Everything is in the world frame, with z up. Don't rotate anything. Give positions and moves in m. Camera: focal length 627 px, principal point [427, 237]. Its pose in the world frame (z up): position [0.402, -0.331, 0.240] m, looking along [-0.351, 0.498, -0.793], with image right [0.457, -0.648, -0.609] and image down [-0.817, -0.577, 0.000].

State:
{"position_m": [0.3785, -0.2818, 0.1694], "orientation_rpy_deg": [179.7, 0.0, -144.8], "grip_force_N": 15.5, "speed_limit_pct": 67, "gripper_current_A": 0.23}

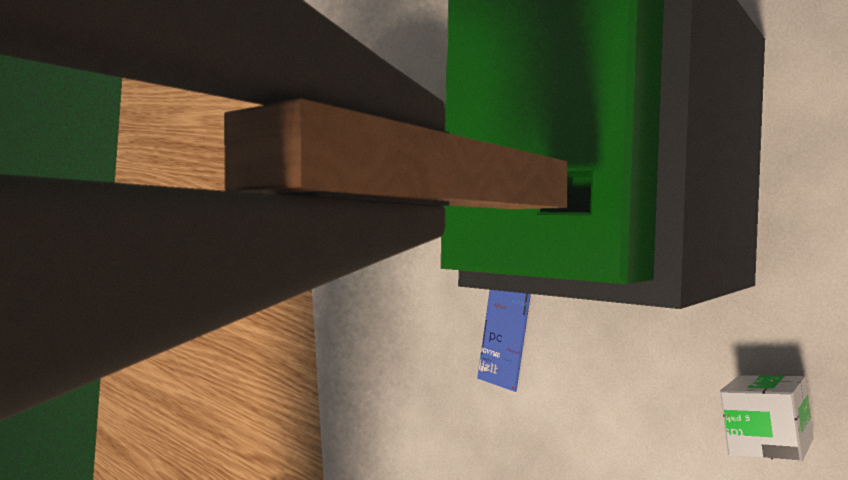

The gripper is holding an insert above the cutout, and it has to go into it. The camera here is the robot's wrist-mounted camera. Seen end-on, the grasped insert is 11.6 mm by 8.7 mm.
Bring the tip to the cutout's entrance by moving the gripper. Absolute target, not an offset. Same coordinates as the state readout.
[0.3762, -0.2782, 0.1494]

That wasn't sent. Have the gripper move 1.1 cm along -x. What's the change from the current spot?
[-0.0110, 0.0000, 0.0000]
